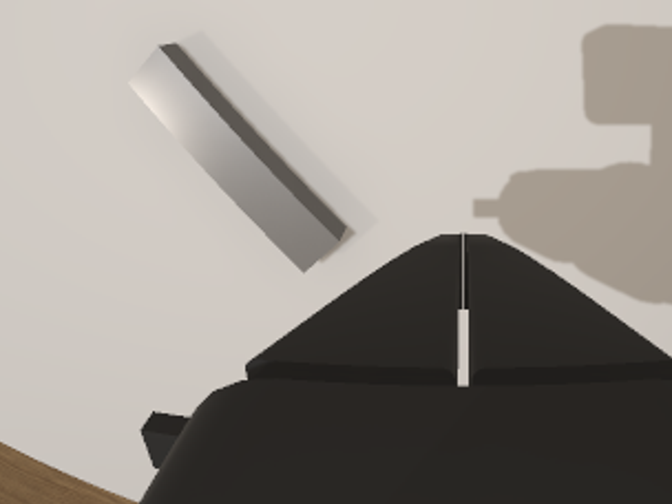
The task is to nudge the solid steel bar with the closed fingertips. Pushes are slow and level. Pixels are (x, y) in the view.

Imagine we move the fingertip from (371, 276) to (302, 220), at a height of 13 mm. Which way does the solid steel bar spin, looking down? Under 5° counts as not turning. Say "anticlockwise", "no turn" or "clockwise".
no turn
